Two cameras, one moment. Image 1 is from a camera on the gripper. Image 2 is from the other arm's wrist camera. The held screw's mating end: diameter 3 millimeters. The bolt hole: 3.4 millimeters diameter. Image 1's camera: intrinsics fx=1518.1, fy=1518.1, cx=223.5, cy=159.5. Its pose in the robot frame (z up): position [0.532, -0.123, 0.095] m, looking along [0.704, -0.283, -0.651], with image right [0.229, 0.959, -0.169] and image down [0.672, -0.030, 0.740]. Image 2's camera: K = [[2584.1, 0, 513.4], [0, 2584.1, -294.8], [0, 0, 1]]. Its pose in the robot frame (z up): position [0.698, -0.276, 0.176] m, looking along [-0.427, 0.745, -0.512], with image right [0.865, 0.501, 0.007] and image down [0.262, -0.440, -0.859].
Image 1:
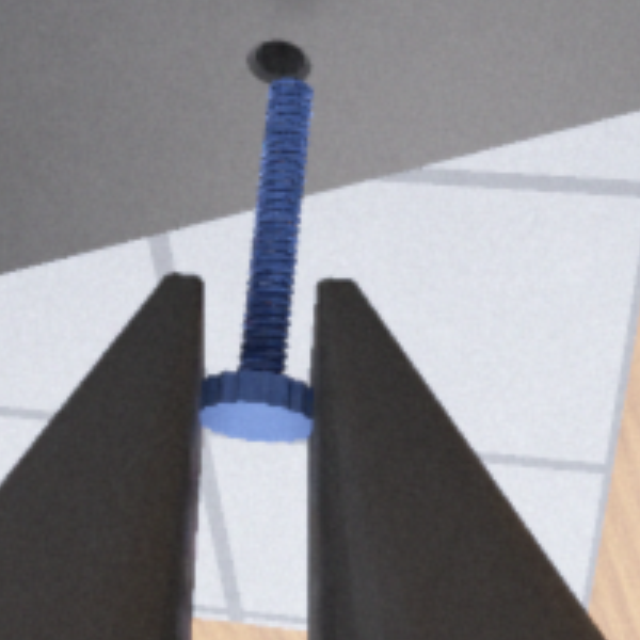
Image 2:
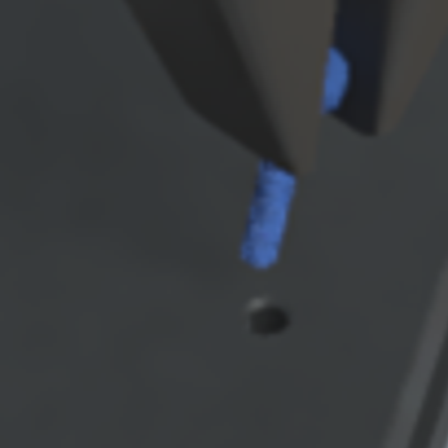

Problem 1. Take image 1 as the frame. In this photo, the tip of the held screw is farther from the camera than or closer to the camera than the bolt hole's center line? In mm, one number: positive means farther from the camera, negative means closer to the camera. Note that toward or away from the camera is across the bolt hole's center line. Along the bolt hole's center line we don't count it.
-2.5
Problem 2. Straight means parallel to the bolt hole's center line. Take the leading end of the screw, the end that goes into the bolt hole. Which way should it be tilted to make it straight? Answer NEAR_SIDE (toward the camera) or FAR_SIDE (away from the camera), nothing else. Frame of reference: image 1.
FAR_SIDE
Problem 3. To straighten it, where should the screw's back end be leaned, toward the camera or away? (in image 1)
It should be leaned toward the camera.
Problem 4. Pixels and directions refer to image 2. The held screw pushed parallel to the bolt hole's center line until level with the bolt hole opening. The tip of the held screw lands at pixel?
[260, 293]
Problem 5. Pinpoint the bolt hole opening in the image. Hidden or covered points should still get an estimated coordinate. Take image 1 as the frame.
[279, 63]
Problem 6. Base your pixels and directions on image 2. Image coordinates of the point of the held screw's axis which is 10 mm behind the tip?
[277, 173]
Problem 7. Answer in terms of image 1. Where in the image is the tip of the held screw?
[291, 88]
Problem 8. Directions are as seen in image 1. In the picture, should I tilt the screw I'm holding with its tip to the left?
No
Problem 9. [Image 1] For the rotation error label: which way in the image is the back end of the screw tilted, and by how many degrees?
Right, 5°
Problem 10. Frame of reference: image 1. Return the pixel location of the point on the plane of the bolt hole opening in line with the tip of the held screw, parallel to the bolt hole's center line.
[300, 41]
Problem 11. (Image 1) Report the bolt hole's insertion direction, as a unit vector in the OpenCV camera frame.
[0.17, -0.74, 0.65]
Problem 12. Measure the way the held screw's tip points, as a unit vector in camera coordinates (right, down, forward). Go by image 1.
[0.11, -0.88, 0.47]
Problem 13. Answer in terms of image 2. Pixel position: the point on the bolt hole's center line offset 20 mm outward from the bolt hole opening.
[256, 130]
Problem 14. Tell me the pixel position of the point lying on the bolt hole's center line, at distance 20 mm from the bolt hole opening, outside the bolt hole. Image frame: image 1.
[230, 297]
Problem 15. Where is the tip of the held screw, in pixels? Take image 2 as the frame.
[258, 253]
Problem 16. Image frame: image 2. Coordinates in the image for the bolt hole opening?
[266, 315]
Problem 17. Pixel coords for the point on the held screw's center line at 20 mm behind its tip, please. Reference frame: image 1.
[261, 378]
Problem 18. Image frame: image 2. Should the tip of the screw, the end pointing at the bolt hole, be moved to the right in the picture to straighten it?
Yes
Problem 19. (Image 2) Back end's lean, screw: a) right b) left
a
